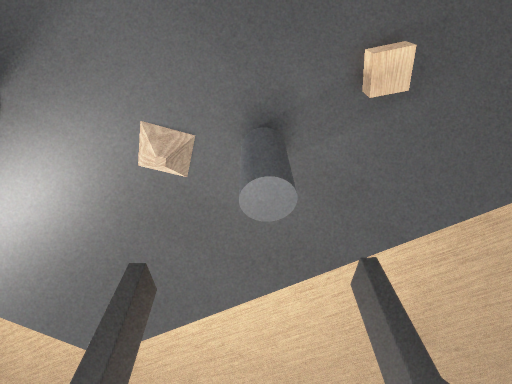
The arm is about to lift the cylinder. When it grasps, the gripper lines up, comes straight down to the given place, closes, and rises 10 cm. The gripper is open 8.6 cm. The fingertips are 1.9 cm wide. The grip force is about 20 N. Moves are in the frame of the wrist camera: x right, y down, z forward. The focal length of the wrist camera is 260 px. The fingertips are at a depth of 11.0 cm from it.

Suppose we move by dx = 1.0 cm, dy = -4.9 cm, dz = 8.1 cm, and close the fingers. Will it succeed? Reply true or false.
true

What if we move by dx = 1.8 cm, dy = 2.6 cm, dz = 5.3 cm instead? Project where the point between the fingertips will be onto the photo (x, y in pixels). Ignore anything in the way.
(282, 289)

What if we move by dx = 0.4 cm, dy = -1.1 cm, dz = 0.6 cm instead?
(263, 245)

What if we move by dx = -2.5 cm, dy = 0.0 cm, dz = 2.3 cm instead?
(204, 260)

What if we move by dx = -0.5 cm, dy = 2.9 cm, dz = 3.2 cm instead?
(244, 309)

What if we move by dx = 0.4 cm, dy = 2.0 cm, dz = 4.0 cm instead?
(262, 287)

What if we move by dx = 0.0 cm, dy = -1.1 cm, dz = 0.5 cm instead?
(253, 246)

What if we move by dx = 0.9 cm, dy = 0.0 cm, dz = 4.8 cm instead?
(268, 249)

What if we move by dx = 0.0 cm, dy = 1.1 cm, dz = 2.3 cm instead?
(254, 281)
